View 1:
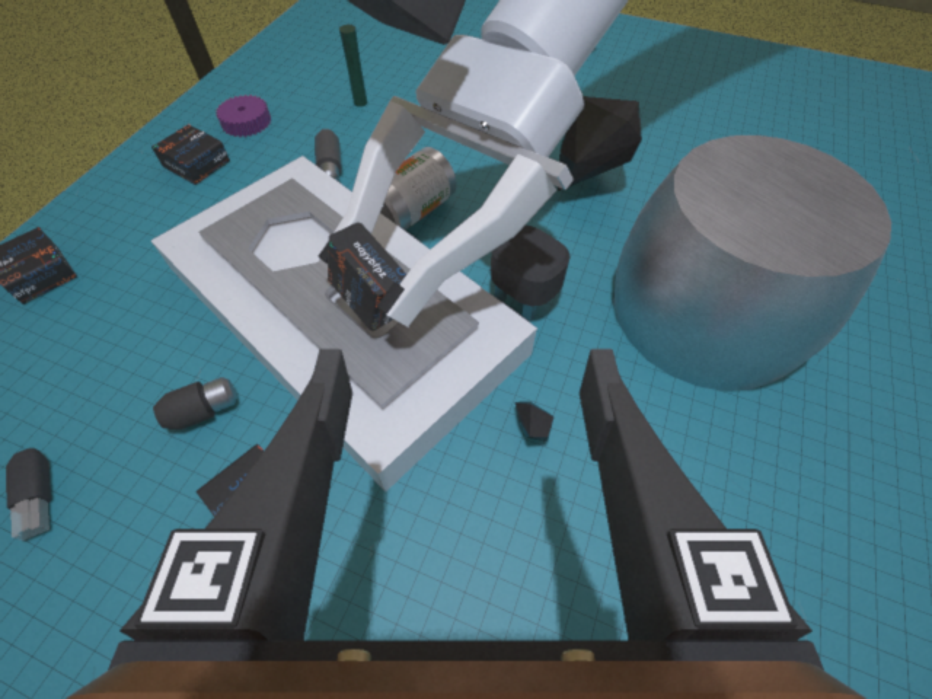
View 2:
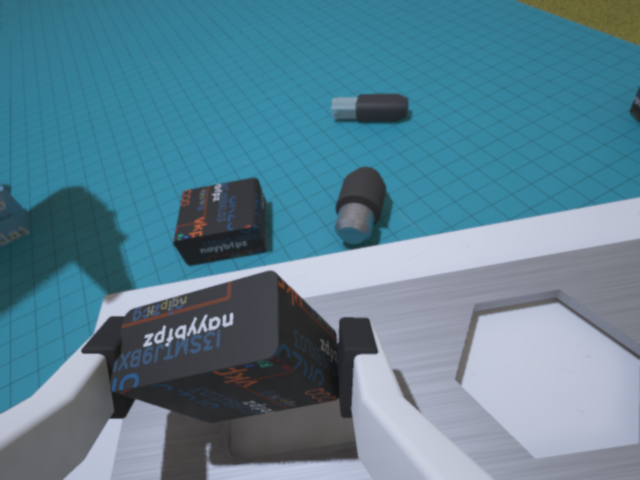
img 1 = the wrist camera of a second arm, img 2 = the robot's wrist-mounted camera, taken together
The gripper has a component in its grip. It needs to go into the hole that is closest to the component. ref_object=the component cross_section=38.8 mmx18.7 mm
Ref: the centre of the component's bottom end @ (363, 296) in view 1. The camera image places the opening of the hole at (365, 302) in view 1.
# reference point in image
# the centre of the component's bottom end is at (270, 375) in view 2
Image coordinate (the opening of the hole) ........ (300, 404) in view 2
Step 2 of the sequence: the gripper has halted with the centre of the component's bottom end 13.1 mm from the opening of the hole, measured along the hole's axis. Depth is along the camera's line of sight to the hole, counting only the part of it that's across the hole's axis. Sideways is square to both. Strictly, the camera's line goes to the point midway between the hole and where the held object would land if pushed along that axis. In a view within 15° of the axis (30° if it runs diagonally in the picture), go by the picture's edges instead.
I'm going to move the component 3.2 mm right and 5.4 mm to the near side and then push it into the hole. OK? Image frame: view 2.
No. Tilt the component's back end 14.9 degrees right, pivoting on its bottom. Roll it 3.6 degrees counterclockwise, as seen from its back end. Then make that move, and push it straight in.
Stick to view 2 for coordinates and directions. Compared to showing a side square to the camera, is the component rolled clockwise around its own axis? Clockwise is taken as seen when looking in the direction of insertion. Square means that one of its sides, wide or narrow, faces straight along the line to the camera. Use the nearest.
No
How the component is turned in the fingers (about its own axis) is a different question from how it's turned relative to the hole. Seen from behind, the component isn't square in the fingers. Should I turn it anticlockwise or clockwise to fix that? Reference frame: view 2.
clockwise
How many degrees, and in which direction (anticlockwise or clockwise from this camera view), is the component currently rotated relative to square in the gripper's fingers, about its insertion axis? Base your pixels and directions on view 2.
3.5°, anticlockwise
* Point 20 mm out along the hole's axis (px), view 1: (359, 278)
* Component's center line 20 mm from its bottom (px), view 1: (366, 274)
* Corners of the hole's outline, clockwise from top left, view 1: (325, 293), (356, 271), (407, 312), (375, 337)
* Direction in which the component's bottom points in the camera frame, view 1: [-0.24, 0.45, 0.86]
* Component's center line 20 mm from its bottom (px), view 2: (228, 351)
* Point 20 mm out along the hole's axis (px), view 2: (284, 373)
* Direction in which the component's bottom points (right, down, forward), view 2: [0.38, 0.51, 0.77]
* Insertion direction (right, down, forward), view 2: [0.17, 0.65, 0.74]
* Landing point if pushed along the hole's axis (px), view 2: (281, 394)
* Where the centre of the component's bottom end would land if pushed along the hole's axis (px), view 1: (367, 312)
